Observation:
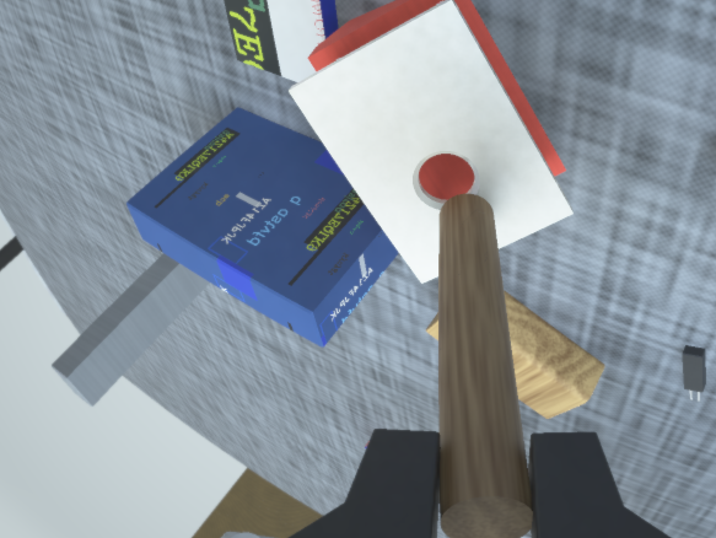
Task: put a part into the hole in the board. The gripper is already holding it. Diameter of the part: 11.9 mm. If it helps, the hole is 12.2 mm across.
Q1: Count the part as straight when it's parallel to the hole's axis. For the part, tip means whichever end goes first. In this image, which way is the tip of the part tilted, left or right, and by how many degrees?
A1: Left, 2 degrees
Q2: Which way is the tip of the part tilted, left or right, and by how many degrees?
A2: Left, 2 degrees
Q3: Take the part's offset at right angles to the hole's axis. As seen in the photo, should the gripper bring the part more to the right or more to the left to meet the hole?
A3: It should bring it more to the left.
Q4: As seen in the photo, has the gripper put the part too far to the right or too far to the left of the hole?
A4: It has put it too far to the right.
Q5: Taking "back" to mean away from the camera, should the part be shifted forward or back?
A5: forward
